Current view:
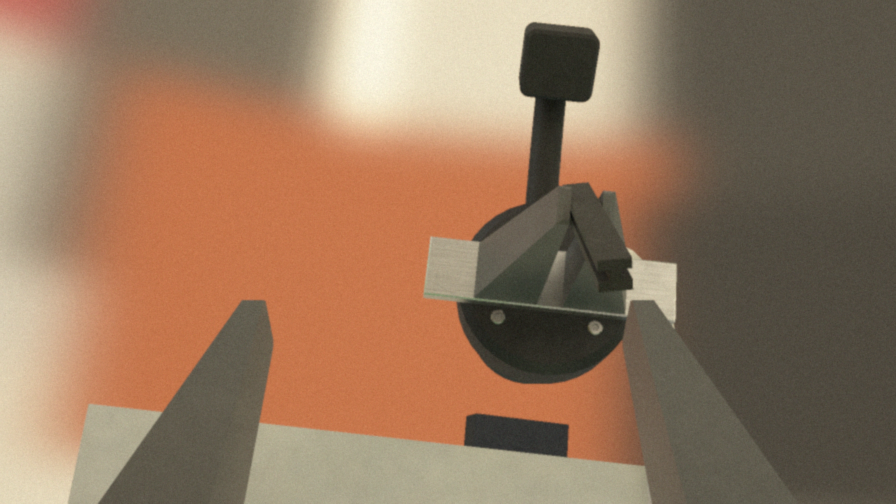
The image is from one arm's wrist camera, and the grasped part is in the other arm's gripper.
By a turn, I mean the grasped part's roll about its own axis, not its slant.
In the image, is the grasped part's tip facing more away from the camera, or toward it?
Toward

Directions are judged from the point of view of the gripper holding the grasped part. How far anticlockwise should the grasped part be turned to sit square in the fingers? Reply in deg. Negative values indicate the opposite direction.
12

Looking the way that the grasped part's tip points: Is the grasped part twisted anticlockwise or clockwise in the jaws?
Clockwise
